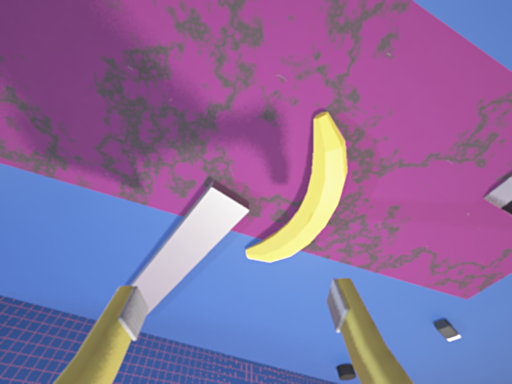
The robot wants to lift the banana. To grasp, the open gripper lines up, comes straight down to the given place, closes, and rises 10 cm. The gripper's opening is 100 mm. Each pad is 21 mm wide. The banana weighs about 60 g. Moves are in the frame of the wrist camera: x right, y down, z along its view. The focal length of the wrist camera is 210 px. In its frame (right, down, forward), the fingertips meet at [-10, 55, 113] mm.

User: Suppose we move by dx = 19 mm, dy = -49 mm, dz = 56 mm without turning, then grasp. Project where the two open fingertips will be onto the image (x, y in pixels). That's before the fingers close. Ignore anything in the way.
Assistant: [205, 200] and [328, 196]

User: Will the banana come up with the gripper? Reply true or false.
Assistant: false
